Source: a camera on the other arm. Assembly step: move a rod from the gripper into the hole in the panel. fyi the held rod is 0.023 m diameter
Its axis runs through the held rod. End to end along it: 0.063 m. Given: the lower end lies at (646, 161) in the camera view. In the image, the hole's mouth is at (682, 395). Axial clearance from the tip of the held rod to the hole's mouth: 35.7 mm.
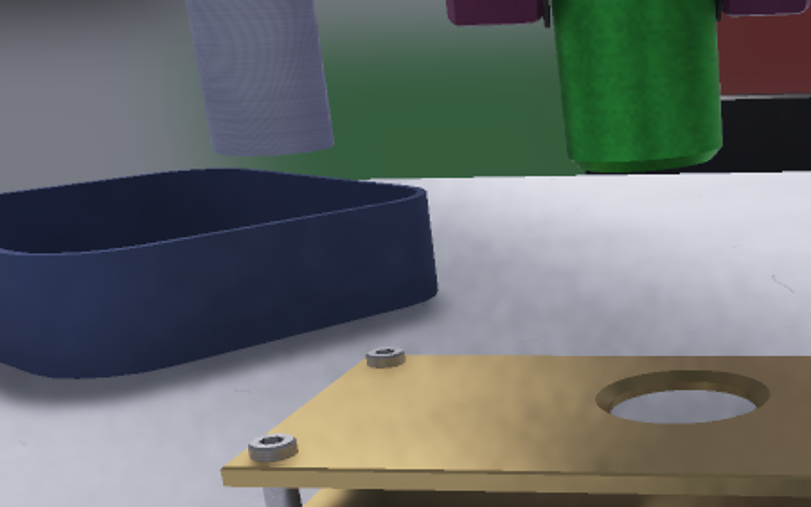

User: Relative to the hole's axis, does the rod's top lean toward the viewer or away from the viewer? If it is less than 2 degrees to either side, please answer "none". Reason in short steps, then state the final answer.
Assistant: If it were straight, the rod would be seen about 83° from end-on
It's seen about 83° from end-on
Its top leans 83 - 83 = 0°
Final answer: none
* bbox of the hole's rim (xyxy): [608, 373, 757, 419]
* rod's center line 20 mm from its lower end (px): (634, 14)
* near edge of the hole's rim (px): (684, 419)
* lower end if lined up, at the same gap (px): (675, 162)
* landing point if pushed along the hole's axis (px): (656, 393)
